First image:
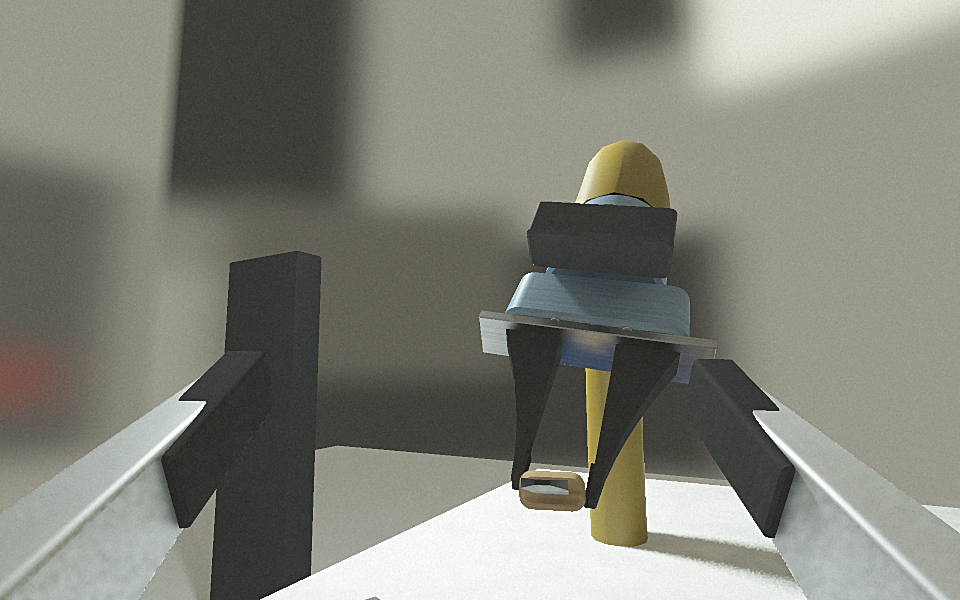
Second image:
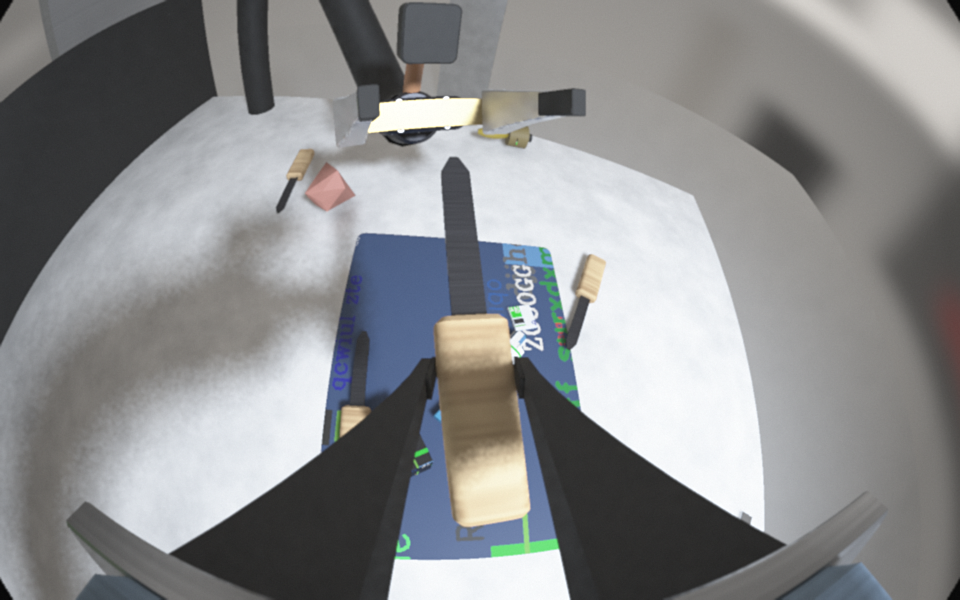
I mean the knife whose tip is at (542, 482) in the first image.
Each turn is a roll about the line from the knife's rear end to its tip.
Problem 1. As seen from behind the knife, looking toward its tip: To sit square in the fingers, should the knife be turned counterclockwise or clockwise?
Counterclockwise
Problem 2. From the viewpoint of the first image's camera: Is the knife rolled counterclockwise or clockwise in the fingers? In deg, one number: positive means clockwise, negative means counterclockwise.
-10
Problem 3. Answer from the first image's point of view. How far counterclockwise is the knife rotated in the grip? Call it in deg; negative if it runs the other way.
+10
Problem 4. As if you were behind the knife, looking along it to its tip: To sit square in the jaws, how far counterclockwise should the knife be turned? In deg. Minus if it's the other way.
+10
